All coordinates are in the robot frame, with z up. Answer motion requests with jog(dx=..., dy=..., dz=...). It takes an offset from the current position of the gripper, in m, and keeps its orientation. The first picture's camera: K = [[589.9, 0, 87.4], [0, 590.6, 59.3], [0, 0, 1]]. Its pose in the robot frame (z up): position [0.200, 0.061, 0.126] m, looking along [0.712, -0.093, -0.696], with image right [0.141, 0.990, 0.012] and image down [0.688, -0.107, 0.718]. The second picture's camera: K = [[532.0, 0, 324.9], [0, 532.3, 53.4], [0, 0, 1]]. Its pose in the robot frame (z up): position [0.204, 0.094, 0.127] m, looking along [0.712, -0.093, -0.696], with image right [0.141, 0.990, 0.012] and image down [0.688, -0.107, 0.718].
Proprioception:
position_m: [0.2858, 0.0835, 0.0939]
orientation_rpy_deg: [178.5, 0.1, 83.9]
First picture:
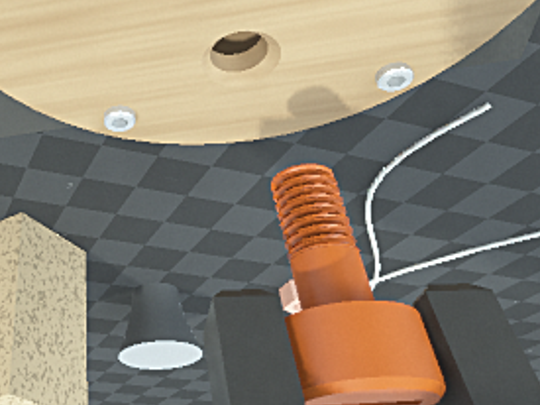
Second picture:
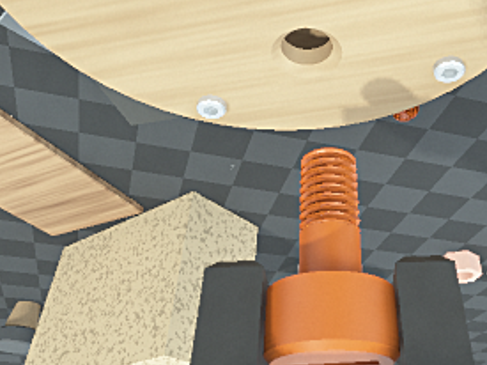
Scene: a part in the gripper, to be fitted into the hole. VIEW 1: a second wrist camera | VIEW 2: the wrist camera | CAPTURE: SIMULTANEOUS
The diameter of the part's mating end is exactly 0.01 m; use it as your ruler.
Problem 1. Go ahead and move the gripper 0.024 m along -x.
jog(dx=-0.0240, dy=0.0000, dz=0.0000)
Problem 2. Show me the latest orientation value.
[178.5, 0.1, 83.9]
